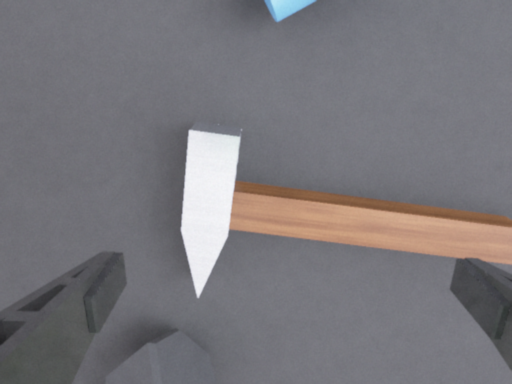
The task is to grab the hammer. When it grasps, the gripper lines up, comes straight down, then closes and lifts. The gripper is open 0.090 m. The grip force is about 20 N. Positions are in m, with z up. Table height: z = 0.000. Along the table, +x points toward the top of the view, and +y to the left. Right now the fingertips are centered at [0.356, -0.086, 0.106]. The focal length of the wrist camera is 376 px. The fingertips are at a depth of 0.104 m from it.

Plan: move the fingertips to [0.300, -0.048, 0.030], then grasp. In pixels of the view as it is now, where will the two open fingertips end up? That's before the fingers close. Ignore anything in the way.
[114, 283] and [288, 286]

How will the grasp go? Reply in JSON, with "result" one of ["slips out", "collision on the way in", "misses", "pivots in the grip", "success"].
{"result": "misses"}
